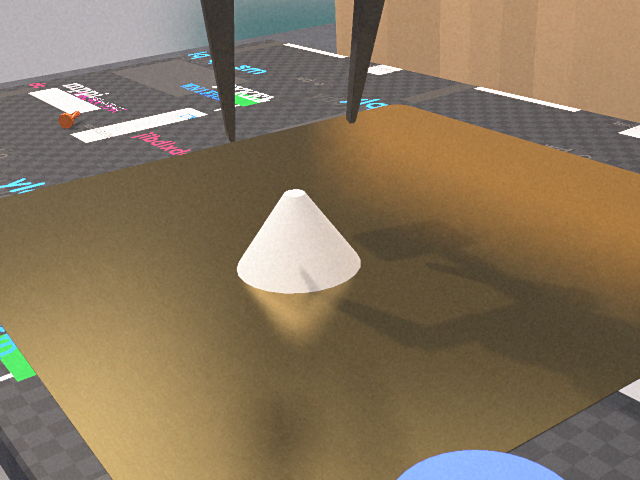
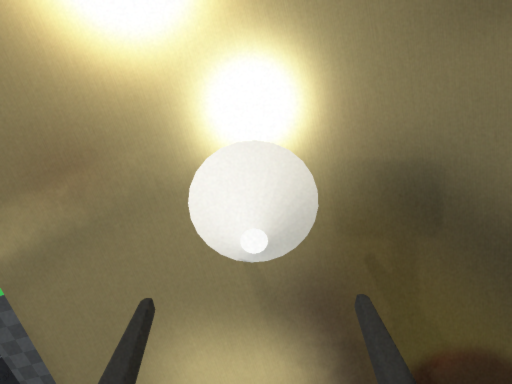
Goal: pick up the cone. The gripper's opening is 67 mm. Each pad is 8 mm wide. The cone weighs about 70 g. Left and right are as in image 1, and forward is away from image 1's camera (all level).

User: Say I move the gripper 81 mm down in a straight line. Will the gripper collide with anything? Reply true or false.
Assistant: true
